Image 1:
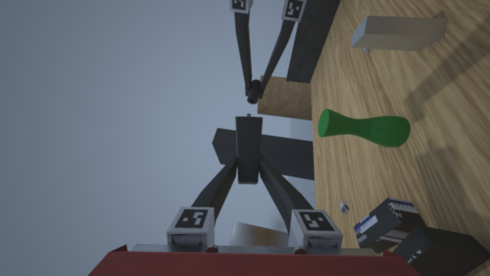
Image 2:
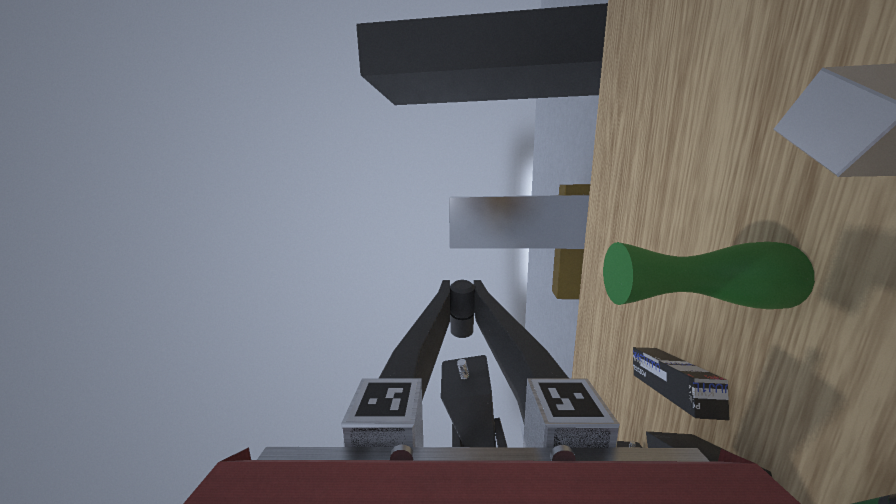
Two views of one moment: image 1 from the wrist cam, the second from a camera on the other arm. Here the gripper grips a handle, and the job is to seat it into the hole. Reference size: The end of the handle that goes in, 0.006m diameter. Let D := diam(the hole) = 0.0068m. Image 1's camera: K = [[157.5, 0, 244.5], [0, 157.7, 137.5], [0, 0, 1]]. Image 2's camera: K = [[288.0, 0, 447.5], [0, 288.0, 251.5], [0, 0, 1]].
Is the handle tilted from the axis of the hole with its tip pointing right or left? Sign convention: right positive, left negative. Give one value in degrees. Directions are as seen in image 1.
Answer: -11.1
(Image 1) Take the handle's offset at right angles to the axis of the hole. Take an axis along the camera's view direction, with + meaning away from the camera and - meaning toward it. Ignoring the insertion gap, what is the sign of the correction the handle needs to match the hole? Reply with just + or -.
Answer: +
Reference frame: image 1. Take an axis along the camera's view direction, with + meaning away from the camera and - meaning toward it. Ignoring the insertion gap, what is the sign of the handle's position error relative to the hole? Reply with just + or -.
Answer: -
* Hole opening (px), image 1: (252, 101)
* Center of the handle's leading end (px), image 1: (248, 114)
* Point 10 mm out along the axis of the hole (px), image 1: (250, 107)
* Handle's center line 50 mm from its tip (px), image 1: (248, 152)
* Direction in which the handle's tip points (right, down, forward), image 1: [0.02, -0.93, 0.38]
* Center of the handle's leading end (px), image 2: (461, 362)
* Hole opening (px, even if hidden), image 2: (461, 330)
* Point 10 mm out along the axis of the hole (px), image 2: (461, 343)
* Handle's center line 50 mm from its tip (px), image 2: (474, 413)
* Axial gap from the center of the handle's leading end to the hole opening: 22.9 mm
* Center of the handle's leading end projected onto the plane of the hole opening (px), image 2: (461, 333)
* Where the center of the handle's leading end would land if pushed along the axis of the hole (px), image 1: (252, 100)
